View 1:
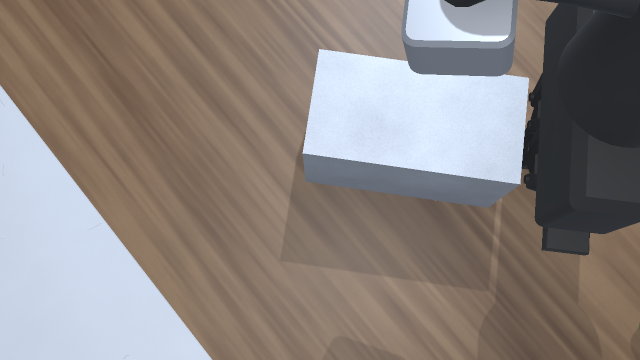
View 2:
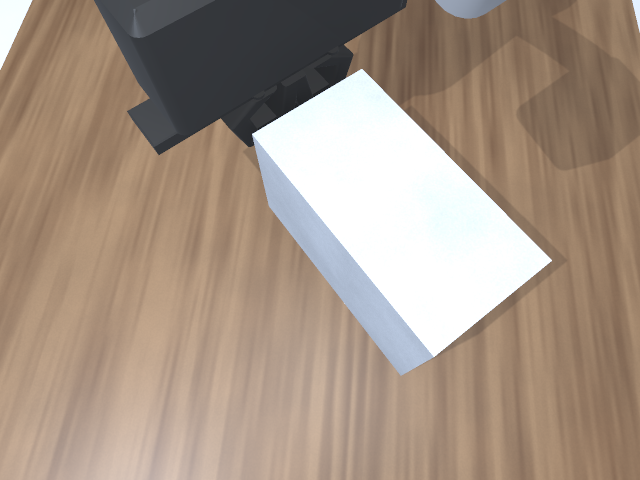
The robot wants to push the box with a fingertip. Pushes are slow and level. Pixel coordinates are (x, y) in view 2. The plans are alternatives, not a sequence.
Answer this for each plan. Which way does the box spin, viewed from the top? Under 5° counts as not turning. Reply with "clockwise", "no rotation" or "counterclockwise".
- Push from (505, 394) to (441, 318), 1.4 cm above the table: no rotation
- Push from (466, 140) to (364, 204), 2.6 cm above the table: counterclockwise
